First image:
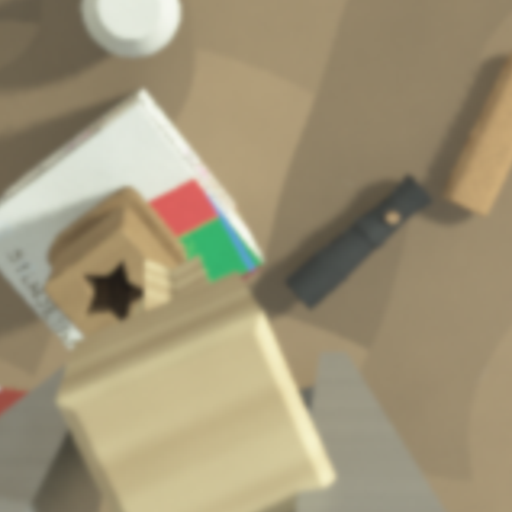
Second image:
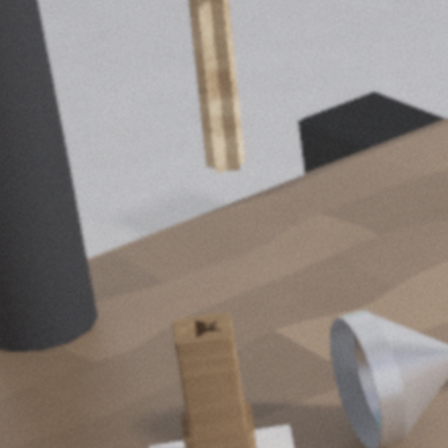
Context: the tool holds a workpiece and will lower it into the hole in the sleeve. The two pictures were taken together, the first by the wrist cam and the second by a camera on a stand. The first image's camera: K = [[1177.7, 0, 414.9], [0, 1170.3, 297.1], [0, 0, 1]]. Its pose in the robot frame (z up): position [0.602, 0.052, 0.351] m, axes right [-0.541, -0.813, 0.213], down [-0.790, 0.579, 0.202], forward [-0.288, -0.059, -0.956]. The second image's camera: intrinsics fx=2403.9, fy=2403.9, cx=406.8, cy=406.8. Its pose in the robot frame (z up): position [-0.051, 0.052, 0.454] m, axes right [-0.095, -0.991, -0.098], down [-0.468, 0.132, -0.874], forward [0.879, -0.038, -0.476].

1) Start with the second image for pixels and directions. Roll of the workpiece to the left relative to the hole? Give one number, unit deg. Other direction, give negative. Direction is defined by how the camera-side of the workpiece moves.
15
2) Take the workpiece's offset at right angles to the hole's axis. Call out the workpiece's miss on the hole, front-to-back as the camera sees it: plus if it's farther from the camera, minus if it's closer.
+2 mm
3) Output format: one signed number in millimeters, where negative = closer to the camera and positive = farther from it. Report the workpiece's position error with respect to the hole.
2
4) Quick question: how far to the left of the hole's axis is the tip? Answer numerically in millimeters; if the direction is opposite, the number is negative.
-13
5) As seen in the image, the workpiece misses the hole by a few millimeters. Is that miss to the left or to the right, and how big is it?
To the right, 13 mm
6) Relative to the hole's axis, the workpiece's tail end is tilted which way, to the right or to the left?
right
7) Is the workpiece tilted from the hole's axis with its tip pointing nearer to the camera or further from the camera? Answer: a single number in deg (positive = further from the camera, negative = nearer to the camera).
-2
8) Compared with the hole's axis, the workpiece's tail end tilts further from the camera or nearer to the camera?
further
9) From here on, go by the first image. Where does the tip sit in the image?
[175, 293]
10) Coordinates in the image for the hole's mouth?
[112, 294]
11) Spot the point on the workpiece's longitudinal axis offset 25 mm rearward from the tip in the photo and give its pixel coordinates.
[181, 326]
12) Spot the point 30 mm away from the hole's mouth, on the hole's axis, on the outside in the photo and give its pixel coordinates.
[106, 335]
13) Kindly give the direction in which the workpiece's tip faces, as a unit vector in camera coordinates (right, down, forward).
[-0.22, -0.15, 0.96]
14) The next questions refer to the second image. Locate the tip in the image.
[226, 166]
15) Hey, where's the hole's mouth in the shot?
[202, 327]
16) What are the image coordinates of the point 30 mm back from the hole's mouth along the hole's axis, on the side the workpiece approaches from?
[187, 232]
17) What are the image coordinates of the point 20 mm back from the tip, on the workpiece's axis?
[219, 98]
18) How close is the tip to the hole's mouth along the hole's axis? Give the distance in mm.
47 mm
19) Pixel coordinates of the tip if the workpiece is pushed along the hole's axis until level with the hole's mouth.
[248, 317]
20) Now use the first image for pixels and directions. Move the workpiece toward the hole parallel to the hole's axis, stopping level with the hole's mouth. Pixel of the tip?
[170, 237]
